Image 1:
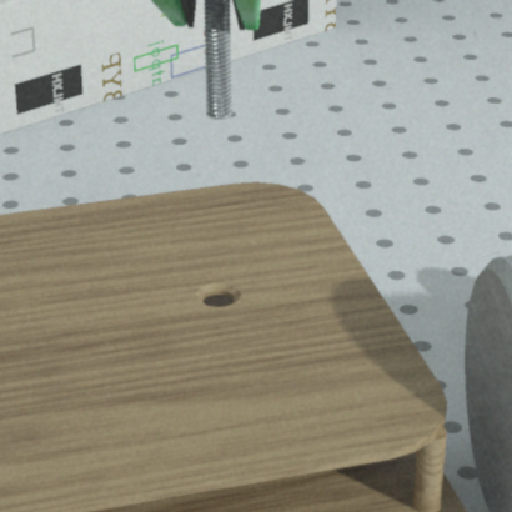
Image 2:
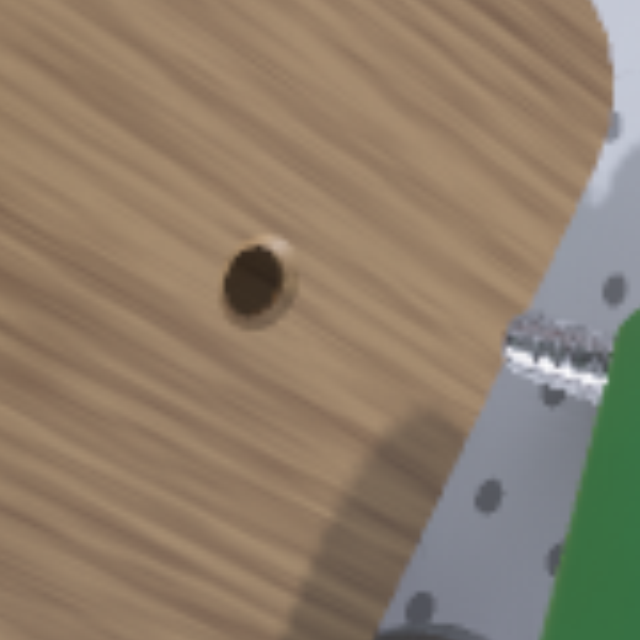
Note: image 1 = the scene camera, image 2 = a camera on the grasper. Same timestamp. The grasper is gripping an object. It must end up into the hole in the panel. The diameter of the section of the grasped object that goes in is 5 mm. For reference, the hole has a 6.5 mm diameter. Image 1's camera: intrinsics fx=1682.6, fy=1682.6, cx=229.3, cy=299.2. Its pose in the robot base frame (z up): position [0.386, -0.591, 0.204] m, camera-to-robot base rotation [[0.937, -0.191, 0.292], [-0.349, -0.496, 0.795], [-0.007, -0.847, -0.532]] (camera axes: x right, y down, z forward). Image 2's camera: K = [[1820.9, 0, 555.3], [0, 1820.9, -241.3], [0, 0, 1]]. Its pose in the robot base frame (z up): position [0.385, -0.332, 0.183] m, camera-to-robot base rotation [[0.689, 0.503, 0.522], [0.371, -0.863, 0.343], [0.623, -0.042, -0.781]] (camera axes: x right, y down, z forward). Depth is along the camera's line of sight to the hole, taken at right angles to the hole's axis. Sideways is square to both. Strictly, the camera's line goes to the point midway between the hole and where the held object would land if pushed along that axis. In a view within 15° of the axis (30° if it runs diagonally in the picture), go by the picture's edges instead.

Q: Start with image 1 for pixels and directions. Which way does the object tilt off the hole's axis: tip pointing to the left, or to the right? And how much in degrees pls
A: 0 degrees

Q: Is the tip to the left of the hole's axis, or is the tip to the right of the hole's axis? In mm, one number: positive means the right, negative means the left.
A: 0

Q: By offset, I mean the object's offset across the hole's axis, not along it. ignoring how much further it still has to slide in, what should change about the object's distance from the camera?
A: make it closer

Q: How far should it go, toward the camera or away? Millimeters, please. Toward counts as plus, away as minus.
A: +3 mm
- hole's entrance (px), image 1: (218, 295)
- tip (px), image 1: (218, 114)
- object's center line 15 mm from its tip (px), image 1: (217, 40)
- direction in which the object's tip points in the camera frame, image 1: [0.01, 0.85, 0.53]
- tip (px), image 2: (524, 341)
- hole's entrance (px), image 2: (259, 282)
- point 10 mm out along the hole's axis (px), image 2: (314, 303)
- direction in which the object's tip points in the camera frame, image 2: [-0.62, 0.05, 0.78]
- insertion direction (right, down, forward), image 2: [-0.62, 0.04, 0.78]
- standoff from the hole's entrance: 38 mm
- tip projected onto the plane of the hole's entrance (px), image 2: (284, 259)
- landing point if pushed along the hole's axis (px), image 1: (220, 286)
